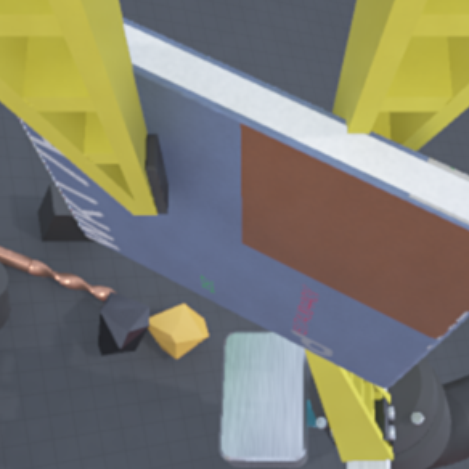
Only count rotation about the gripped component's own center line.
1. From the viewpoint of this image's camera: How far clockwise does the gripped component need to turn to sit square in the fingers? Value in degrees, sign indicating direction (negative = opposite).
-28.7
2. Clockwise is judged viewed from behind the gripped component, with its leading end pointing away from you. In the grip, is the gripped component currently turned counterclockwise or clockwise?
Clockwise
